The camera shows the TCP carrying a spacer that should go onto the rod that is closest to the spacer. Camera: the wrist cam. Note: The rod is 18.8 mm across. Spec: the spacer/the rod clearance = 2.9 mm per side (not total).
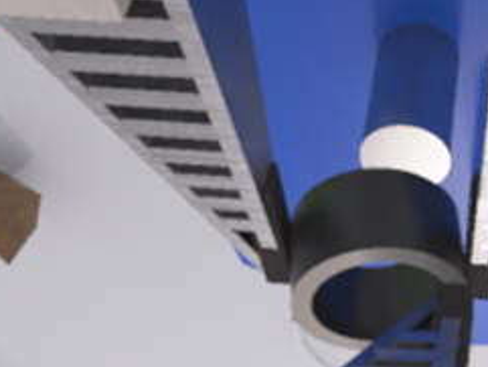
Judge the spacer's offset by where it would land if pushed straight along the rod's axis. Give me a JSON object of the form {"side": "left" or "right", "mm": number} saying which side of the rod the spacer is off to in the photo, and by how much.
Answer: {"side": "left", "mm": 4}
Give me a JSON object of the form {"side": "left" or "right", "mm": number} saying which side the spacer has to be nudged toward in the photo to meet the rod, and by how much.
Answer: {"side": "right", "mm": 4}
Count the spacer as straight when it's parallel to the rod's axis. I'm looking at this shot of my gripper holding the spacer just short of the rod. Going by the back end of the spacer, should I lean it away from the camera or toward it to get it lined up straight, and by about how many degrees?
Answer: Away from the camera, 3°
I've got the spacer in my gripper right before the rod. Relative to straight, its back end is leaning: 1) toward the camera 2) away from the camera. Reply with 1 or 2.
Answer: 1
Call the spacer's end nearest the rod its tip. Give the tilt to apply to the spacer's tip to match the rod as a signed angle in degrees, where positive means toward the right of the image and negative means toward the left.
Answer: +10°
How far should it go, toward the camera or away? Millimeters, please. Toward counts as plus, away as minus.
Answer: -6 mm
